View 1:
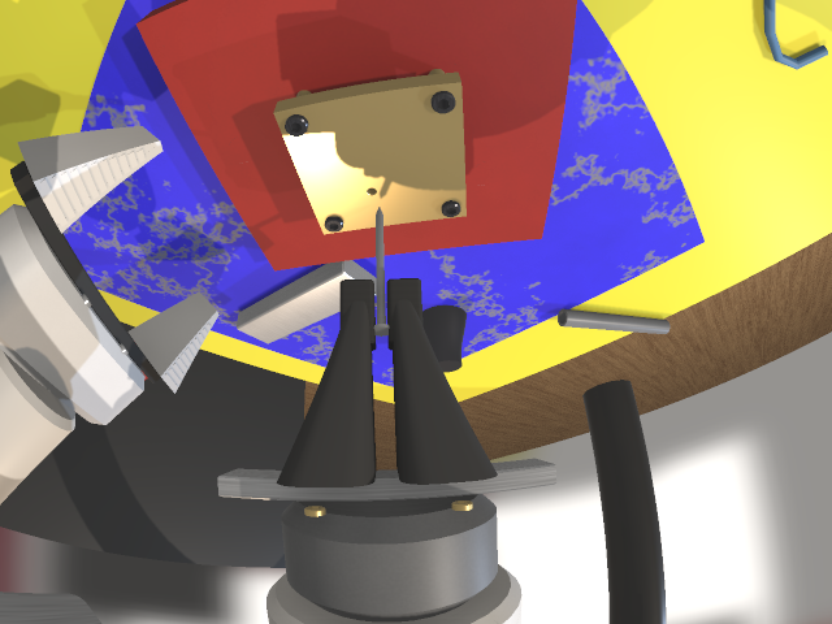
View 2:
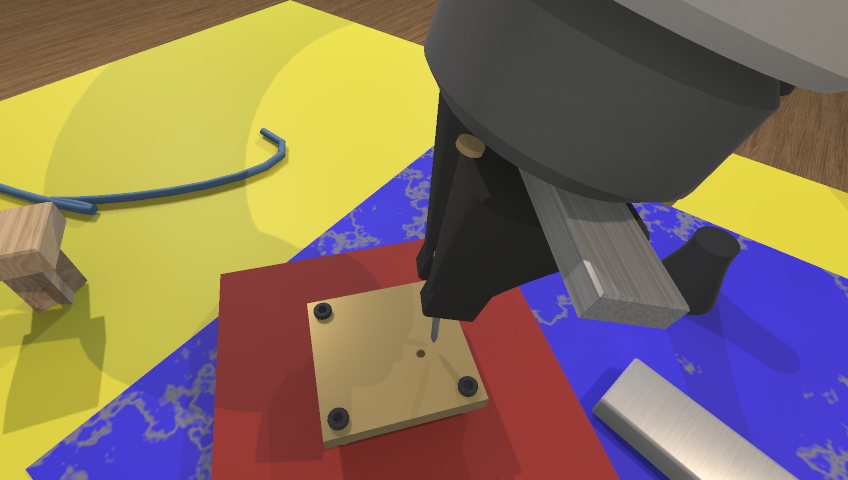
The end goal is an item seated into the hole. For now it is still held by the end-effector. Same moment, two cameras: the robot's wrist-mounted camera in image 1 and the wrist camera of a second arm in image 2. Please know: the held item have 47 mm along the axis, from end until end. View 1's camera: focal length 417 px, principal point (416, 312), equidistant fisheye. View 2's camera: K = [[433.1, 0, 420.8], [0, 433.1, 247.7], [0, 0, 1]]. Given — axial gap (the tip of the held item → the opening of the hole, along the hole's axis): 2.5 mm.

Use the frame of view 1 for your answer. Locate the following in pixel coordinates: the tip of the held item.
(379, 206)
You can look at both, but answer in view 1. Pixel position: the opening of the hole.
(371, 191)
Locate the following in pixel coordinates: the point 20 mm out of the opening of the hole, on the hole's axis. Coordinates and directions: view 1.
(371, 236)
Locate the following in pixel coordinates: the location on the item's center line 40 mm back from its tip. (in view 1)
(381, 308)
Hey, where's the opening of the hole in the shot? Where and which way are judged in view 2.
(420, 353)
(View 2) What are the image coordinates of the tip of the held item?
(433, 342)
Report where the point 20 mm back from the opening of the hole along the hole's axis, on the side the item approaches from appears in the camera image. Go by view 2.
(423, 323)
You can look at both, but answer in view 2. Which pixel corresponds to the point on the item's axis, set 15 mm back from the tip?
(436, 319)
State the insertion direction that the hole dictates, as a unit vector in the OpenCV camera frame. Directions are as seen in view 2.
[-0.04, 0.67, 0.74]
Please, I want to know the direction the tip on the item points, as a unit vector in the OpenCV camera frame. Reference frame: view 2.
[-0.04, 0.67, 0.74]
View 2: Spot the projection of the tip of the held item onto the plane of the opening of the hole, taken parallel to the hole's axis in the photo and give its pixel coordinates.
(433, 346)
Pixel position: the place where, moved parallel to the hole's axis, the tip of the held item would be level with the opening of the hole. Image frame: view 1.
(379, 201)
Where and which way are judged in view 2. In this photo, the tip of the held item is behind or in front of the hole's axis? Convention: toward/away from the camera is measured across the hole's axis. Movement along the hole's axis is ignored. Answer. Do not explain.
Behind
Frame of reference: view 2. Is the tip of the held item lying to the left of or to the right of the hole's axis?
Right
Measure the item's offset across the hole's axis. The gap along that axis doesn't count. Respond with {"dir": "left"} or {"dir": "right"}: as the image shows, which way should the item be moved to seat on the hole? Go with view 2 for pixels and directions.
{"dir": "left"}
